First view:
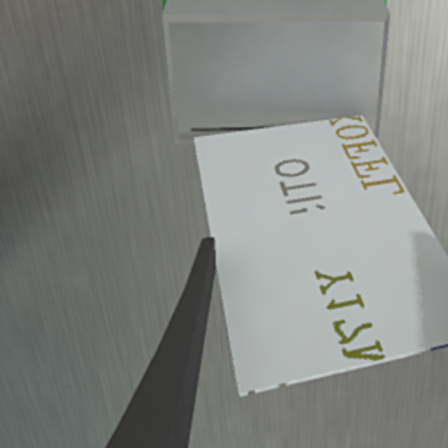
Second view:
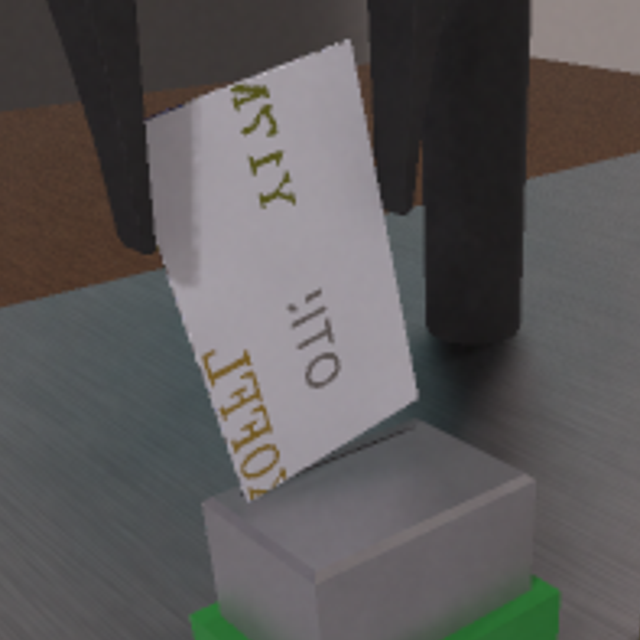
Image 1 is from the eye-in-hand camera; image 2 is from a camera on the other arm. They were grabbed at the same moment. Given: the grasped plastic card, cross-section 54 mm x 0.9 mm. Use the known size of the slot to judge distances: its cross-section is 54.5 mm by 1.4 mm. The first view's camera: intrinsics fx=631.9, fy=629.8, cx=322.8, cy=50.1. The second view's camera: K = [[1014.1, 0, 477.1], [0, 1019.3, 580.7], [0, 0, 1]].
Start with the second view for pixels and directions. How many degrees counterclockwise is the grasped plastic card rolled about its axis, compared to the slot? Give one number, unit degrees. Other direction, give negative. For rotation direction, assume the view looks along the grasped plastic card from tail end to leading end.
0.0
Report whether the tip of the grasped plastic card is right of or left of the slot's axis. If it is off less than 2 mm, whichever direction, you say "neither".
neither
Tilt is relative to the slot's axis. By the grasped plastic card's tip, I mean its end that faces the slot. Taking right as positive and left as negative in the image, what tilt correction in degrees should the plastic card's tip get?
-8.7°
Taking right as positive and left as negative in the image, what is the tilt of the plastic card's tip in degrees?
8.7°
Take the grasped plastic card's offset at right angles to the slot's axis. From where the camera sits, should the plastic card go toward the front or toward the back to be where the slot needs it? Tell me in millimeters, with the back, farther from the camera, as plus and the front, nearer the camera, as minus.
+4.4 mm
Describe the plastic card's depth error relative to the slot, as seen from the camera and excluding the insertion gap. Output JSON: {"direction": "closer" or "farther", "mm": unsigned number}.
{"direction": "closer", "mm": 4.4}
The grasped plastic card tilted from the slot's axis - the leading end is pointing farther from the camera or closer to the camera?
Farther
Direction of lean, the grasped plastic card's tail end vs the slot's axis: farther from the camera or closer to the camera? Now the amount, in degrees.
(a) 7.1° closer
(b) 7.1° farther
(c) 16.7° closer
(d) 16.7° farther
a
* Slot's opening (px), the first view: (275, 128)
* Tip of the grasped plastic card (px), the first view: (280, 126)
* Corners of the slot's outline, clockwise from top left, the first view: (193, 128), (355, 124), (355, 128), (193, 131)
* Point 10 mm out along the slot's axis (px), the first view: (275, 146)
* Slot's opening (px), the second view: (333, 459)
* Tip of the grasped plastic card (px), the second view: (336, 448)
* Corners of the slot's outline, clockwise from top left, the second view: (243, 492), (410, 427), (413, 428), (246, 494)
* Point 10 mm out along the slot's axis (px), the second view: (330, 423)
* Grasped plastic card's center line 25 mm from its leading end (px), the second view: (313, 360)
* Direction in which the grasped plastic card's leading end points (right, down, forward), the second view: [0.12, 0.72, 0.68]
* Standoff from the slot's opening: 5.3 mm
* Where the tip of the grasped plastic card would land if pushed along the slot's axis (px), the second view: (338, 467)
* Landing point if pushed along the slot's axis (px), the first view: (280, 117)
